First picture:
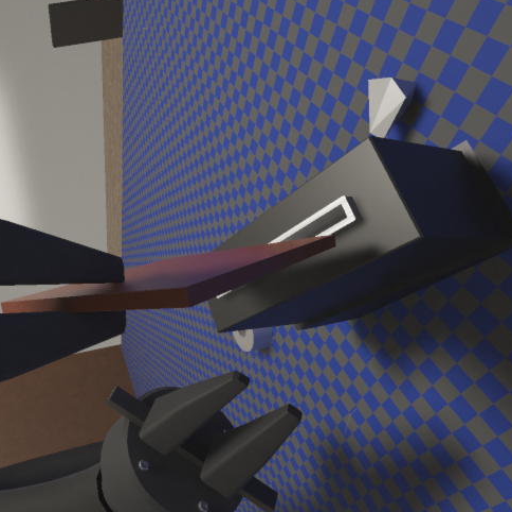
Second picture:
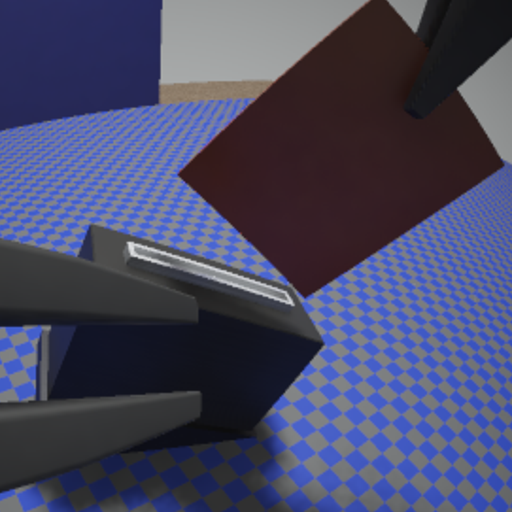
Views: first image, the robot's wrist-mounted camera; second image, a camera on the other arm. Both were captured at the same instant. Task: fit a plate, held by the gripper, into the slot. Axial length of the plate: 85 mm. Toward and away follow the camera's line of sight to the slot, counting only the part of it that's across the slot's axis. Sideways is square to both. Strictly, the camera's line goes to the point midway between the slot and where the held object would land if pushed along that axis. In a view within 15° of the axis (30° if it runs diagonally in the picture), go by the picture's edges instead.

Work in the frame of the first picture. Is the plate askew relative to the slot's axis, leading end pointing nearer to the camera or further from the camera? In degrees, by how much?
Further, 18 degrees

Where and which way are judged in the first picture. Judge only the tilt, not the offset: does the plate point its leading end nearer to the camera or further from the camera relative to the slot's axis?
Further

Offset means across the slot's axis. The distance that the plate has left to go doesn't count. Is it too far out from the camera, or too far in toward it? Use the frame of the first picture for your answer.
Too far in toward the camera, 1.7 mm.

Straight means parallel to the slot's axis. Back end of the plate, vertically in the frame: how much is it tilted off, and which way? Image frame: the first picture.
8°, down

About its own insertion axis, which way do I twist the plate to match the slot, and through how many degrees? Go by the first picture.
Counterclockwise, through 21 degrees.

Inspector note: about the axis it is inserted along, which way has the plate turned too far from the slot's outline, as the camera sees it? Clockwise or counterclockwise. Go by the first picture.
clockwise

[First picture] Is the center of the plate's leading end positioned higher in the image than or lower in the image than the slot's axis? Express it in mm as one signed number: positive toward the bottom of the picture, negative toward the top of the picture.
-1.0

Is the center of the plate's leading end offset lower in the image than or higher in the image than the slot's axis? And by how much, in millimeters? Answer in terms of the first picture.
Higher, 1.0 mm

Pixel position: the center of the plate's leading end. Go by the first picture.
(240, 253)

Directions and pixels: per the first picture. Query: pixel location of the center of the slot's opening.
(270, 255)

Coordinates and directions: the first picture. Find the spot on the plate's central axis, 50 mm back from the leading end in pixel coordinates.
(161, 277)

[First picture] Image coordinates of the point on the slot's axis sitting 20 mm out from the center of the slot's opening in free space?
(231, 255)

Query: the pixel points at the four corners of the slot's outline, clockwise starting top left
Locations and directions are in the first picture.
(215, 282), (341, 203), (347, 217), (218, 293)

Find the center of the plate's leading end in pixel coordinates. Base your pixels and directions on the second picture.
(246, 236)

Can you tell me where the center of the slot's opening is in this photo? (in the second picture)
(217, 274)

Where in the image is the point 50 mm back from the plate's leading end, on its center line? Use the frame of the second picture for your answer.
(361, 146)

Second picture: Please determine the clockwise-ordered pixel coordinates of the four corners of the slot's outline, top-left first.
(133, 245), (284, 293), (289, 301), (135, 253)

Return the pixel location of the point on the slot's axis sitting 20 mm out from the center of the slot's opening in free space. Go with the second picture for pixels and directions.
(245, 228)

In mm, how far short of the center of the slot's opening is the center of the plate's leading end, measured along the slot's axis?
17.4 mm

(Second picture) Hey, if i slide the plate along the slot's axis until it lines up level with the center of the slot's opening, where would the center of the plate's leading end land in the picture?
(222, 276)

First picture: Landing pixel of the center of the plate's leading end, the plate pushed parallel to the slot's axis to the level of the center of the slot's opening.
(274, 252)
